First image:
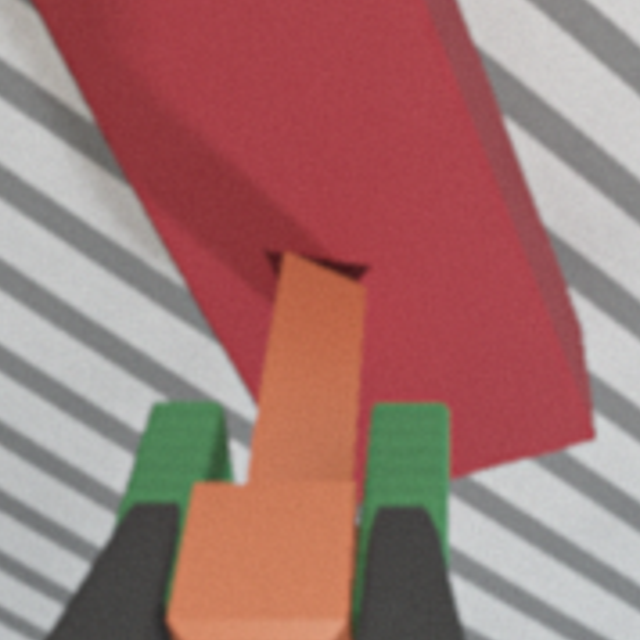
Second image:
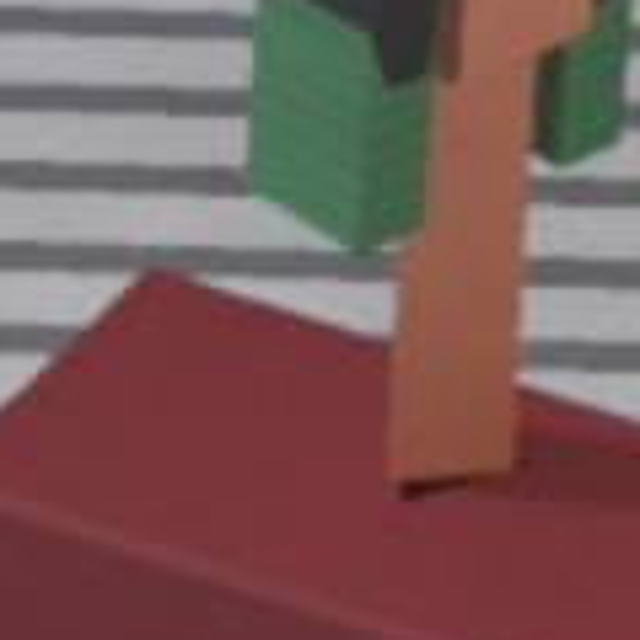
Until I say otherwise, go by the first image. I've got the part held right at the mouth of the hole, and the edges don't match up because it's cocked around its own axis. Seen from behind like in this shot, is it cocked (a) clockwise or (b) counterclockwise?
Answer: a
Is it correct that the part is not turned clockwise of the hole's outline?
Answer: No
